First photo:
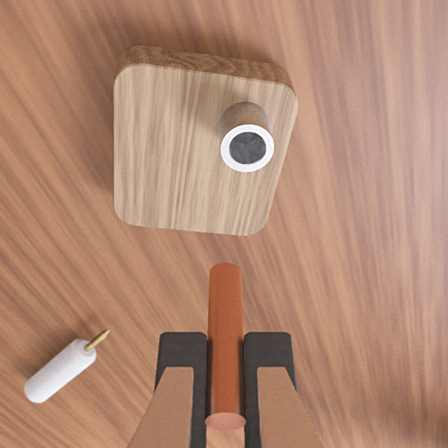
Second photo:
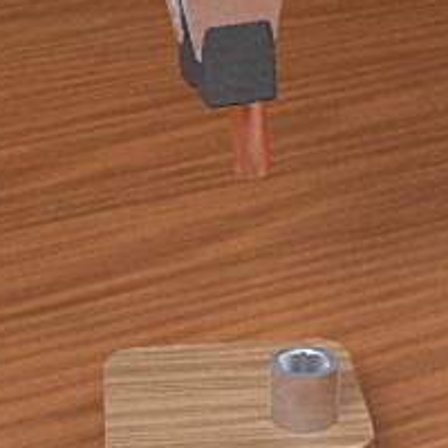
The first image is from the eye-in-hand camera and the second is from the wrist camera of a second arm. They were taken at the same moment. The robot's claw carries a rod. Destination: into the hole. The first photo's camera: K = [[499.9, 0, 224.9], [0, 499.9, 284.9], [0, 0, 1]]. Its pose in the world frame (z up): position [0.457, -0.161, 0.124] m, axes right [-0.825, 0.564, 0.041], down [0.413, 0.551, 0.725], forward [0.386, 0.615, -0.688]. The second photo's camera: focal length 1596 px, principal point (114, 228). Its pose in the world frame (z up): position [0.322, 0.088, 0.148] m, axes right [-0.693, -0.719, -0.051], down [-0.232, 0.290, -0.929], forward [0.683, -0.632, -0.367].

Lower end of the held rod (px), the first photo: (225, 273)
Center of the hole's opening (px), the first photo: (247, 149)
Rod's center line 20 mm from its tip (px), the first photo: (225, 362)
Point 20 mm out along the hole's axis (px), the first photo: (254, 202)
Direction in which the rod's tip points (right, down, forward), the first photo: [0.00, -0.76, 0.65]
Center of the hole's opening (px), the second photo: (303, 361)
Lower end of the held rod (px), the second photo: (253, 173)
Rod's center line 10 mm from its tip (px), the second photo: (248, 116)
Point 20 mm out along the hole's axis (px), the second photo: (302, 255)
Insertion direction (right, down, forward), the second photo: [0.05, 0.93, 0.37]
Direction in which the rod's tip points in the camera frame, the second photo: [0.10, 0.94, 0.34]
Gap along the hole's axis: 33.5 mm
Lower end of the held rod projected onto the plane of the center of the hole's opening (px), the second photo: (256, 350)
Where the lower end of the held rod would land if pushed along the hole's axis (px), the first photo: (219, 174)
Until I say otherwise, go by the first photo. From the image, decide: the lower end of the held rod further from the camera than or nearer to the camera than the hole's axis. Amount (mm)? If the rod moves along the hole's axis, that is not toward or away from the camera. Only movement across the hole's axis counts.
Further, 6.1 mm
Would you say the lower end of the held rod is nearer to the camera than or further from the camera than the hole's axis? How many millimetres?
Further, 6.1 mm
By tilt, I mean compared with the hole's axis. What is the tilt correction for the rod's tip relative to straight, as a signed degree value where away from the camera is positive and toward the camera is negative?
+2°
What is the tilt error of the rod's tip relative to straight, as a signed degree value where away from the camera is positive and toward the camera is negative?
-2°
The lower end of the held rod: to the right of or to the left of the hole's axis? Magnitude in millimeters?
Left, 7.0 mm
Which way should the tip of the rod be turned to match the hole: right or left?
Left
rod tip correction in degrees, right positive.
-3
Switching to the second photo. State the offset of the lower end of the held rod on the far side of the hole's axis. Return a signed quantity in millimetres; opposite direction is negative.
4.5
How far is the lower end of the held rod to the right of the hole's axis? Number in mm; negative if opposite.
-8.2
